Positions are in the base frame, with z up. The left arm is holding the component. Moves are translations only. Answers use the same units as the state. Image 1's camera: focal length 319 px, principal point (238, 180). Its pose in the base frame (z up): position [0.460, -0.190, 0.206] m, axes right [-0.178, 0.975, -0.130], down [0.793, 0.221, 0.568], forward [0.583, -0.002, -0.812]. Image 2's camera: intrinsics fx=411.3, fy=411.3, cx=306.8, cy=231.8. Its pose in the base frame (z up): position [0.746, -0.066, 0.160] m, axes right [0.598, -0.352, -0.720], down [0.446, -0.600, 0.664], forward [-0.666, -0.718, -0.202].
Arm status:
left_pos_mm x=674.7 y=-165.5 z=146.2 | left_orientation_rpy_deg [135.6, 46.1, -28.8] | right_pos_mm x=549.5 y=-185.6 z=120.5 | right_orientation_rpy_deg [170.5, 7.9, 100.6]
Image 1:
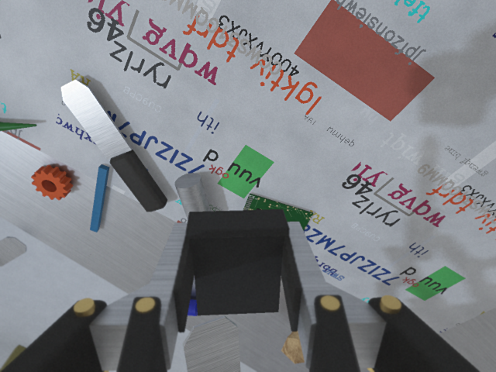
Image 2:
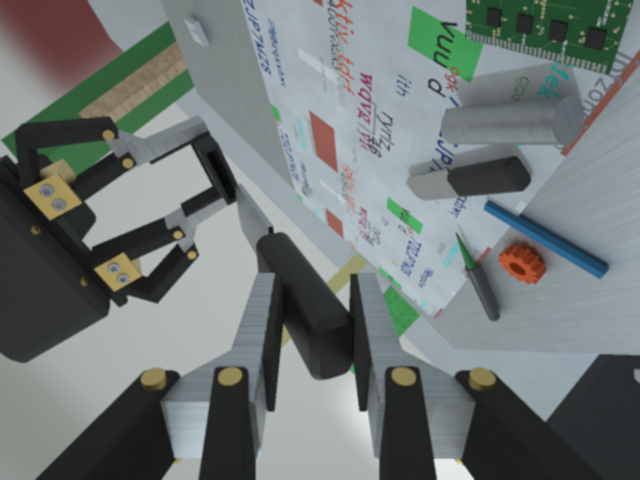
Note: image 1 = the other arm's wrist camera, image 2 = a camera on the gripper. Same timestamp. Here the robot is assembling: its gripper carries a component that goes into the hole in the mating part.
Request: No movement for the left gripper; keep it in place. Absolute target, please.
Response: x=674.7 y=-165.5 z=146.2
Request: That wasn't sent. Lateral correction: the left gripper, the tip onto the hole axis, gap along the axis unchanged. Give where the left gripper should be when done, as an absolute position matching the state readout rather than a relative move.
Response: x=672.6 y=-154.1 z=144.3
